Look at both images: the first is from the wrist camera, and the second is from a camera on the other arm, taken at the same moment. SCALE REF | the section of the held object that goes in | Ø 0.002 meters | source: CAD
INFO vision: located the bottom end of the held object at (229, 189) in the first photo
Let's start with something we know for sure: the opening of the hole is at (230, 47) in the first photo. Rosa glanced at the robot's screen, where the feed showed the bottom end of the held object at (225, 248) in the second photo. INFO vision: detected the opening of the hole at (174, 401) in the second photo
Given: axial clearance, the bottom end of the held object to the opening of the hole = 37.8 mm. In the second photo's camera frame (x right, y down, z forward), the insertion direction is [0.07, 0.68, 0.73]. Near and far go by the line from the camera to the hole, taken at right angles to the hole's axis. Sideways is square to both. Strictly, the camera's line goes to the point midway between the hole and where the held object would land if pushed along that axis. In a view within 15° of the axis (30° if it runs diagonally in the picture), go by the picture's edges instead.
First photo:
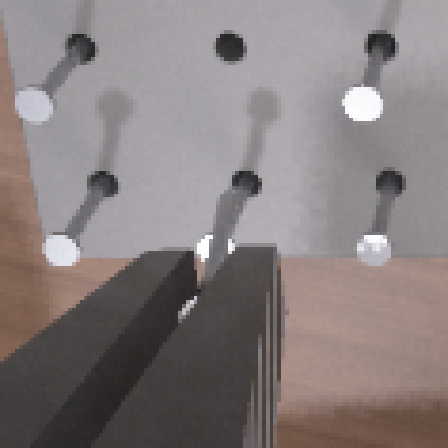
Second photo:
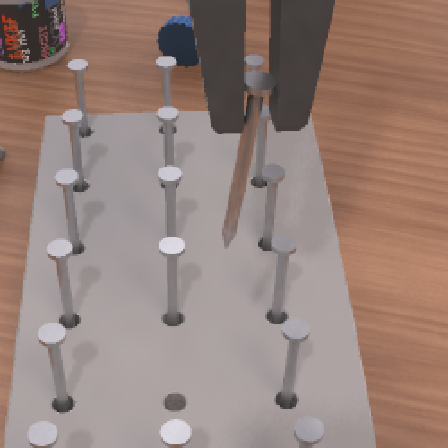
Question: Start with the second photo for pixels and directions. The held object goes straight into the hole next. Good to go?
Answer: Not yet. Swing the held object's back end 7° left and 2° closer to the camera, pivoting on its tip. Move the held object 7.5 mm left and 1.2 mm farther from the camera. Then guide it straight in.
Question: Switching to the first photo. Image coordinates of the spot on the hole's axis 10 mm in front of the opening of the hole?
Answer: (213, 77)
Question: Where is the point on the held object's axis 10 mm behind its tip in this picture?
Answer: (222, 230)
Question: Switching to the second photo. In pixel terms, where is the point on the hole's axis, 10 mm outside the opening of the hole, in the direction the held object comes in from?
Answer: (174, 365)
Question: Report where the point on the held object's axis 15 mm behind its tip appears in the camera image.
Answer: (242, 163)
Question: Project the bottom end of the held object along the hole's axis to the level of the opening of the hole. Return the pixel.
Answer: (218, 408)
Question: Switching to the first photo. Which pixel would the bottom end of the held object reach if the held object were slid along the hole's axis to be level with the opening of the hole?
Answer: (289, 59)
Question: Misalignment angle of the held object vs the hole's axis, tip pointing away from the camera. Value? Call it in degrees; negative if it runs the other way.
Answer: 5
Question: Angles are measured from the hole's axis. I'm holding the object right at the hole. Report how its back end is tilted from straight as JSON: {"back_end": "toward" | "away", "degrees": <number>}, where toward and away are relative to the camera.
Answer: {"back_end": "toward", "degrees": 5}
